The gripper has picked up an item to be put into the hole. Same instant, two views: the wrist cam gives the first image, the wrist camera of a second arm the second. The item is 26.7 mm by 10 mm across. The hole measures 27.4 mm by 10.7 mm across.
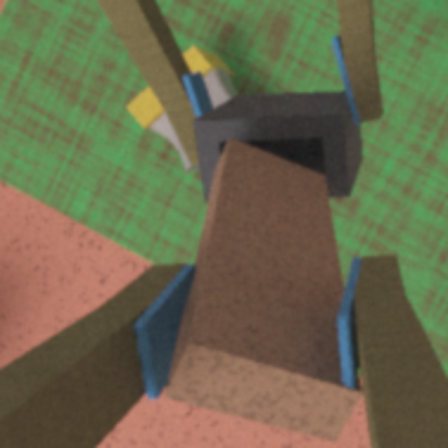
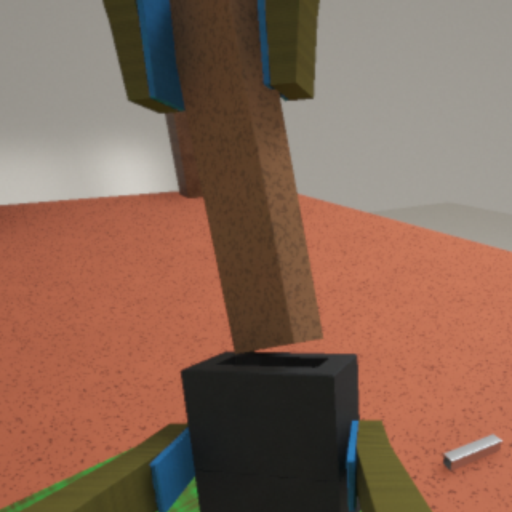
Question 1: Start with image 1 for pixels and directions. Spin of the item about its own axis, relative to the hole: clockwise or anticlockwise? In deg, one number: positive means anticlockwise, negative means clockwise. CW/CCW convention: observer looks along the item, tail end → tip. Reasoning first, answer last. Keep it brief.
Across its tip, its midline runs from (221, 154) to (318, 192)
Matched to the hole, that would run from (218, 178) to (322, 169)
So it's rolled about 29° clockwise
=> -29
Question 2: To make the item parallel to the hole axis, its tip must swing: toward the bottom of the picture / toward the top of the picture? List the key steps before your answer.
Tip at (271, 173)
50 mm back along its center line: (269, 264)
If it were straight, that would be at (219, 238)
The difference has a component of 29.3 px toward the bottom of the picture
At about 4.8 px/mm, that's 29.3 / 4.8 = 6.1 mm
Its tail end leans asin(6.1 / 50) = 7° that way, so its tip points toward the top of the picture
=> down
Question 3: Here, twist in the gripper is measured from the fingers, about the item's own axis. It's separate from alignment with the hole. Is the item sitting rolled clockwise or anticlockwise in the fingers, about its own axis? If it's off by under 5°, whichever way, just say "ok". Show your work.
Across its tip, its midline runs from (221, 154) to (318, 192)
Square in the fingers, that would run from (219, 179) to (322, 168)
So it's rolled about 30° clockwise
=> clockwise
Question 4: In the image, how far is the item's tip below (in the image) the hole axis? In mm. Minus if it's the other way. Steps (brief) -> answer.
Tip at (271, 173), hole at (272, 159)
Gap along the axis ≈ 3.2 mm
Pushed straight in, it lands at (273, 171)
Its miss has a component of 11.6 px toward the bottom of the picture
Scale that way ≈ 3.68 px/mm
Offset = 11.6 / 3.68 = 3.2 mm
=> 3.2
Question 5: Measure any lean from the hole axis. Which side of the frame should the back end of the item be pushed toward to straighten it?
Left
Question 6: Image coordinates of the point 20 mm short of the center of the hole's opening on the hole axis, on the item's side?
(255, 178)
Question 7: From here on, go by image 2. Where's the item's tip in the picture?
(277, 346)
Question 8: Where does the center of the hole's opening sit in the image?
(273, 361)
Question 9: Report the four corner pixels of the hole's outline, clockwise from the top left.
(214, 364), (235, 355), (330, 357), (317, 367)
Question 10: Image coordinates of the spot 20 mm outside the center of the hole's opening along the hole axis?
(267, 282)
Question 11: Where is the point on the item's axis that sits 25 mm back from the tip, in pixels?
(258, 250)
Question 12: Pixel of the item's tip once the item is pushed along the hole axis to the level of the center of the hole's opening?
(278, 358)
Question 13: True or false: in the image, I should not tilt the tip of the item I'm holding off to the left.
False
